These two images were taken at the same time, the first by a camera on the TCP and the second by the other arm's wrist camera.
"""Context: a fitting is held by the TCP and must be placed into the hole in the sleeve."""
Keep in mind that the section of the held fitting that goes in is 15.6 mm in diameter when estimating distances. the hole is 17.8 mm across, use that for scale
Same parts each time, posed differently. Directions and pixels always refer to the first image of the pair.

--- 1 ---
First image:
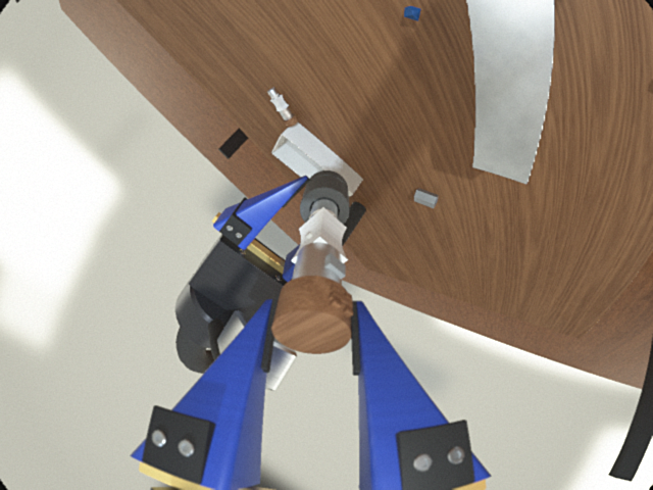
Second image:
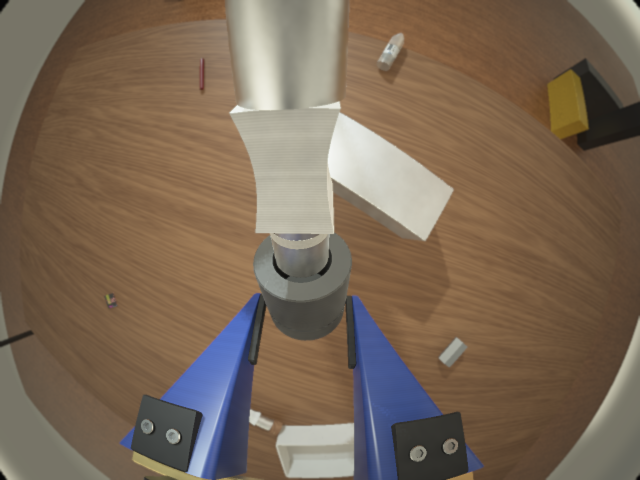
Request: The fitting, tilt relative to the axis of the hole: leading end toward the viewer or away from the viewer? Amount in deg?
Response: 0°

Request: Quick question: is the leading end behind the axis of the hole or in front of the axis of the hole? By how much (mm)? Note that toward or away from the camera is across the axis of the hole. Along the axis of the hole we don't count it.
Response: 0.1 mm in front
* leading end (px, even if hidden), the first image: x=324, y=210

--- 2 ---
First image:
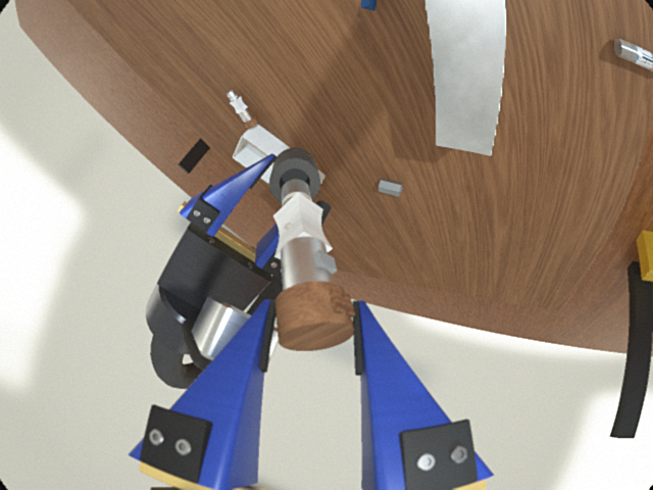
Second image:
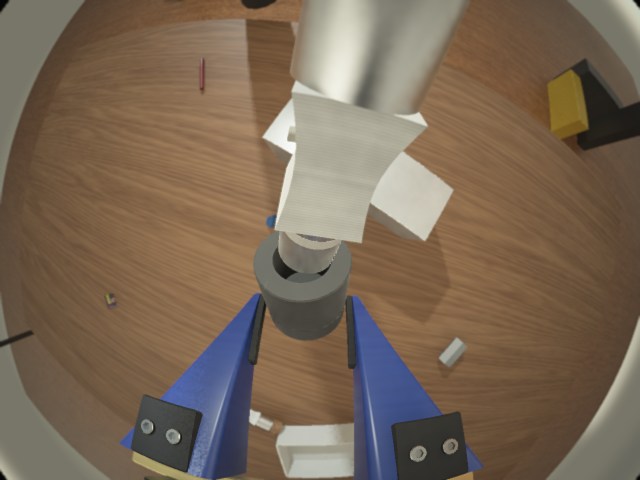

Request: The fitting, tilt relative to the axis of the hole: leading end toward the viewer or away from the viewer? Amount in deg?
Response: 14° toward

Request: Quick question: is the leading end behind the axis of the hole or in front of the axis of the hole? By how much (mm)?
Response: 2.2 mm behind
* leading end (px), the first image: x=295, y=190
